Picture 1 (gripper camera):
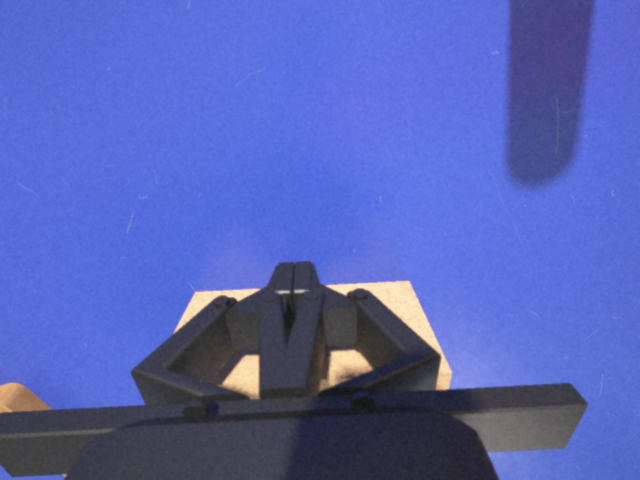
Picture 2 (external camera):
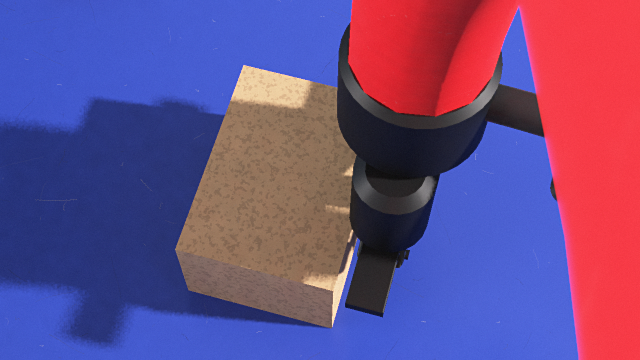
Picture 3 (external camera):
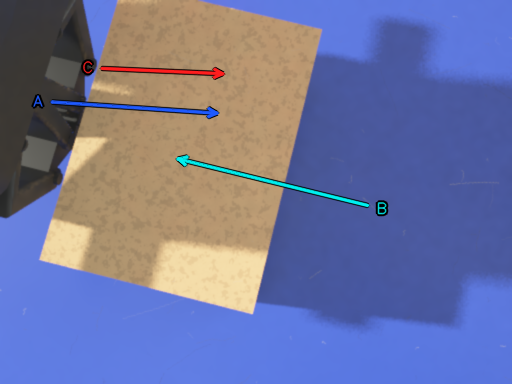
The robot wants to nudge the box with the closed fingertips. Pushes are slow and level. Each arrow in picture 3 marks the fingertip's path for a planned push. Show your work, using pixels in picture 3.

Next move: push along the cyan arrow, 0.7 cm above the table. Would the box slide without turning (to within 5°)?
Center of mass: (194, 156)
Path: (367, 205) to (178, 158)
The line of the push goes through the center of mass.
That leaves almost no lever to turn it.
Answer: Yes
